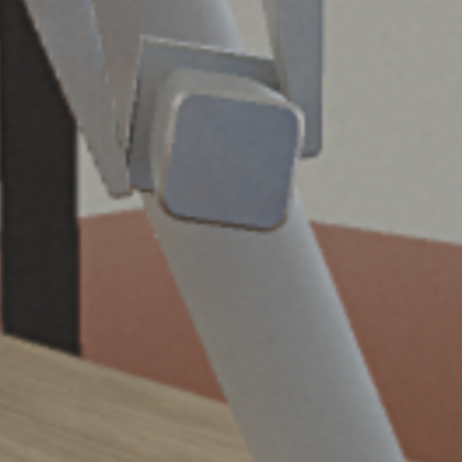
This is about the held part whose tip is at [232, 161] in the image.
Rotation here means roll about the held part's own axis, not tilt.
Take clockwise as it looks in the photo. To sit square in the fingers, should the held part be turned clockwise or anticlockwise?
Anticlockwise
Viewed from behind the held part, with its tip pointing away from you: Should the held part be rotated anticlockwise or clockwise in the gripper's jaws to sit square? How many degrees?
Clockwise, 21°
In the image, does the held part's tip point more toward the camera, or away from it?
Toward
